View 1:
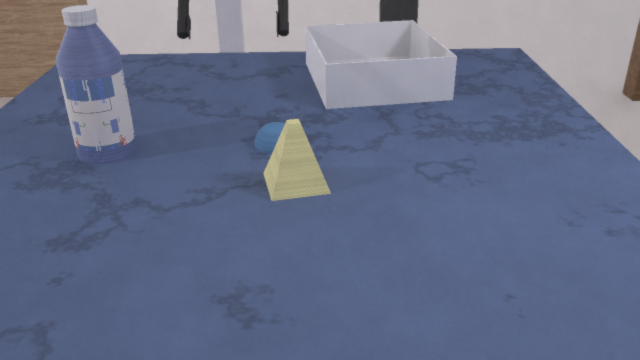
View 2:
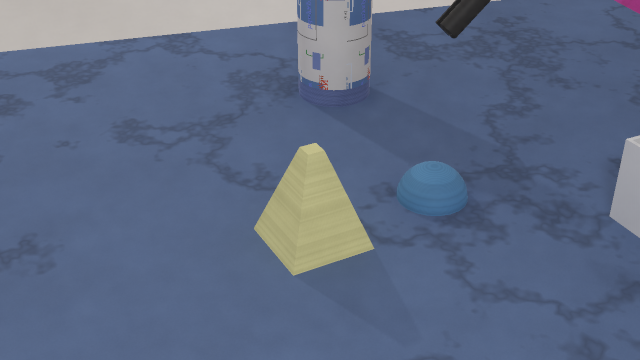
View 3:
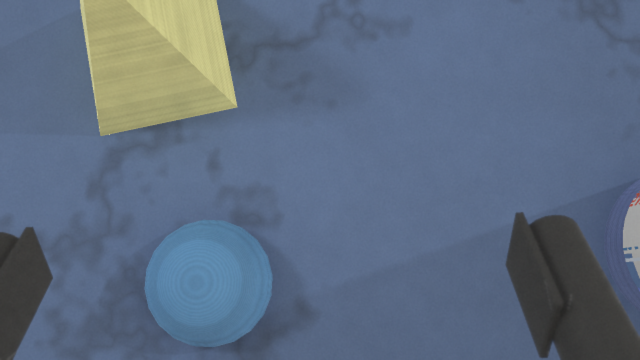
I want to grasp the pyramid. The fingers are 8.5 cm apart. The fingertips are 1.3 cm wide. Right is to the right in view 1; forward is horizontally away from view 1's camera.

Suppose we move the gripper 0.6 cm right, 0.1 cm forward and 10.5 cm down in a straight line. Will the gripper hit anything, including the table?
Yes.
